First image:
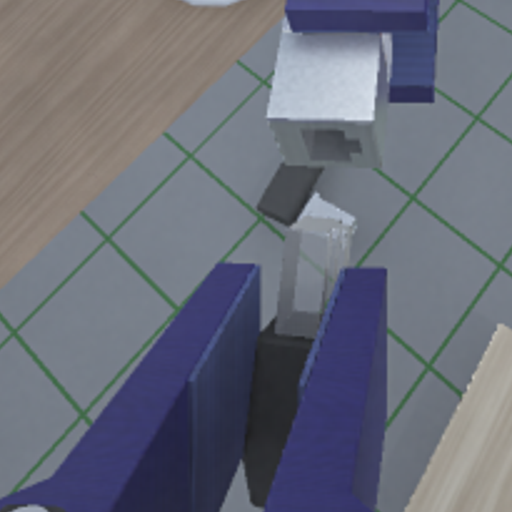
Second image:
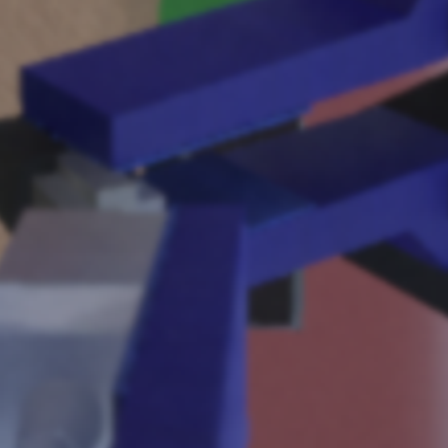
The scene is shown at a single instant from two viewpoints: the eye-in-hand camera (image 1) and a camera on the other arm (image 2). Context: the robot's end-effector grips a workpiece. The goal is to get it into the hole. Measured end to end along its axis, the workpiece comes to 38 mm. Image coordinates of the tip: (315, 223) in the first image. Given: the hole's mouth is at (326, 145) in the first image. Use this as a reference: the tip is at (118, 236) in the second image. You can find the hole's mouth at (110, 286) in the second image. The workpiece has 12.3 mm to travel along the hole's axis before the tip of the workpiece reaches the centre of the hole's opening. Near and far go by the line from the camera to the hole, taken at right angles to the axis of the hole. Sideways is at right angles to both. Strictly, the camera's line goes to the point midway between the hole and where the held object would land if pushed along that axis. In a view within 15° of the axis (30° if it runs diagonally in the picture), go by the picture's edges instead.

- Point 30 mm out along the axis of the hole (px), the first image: (300, 345)
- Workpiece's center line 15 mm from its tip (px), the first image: (304, 326)
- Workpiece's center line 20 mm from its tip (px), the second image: (64, 183)
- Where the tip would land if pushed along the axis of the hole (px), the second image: (97, 290)
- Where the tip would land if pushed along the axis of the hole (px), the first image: (325, 149)
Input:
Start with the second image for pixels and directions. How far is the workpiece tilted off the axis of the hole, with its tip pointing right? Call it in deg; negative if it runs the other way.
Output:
26
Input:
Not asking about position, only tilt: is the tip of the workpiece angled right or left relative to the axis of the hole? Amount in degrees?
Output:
26 degrees right
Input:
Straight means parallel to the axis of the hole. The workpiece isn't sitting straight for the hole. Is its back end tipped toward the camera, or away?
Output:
Away
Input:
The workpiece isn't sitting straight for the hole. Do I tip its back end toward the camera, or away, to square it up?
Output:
Toward
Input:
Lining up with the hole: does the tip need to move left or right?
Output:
Right
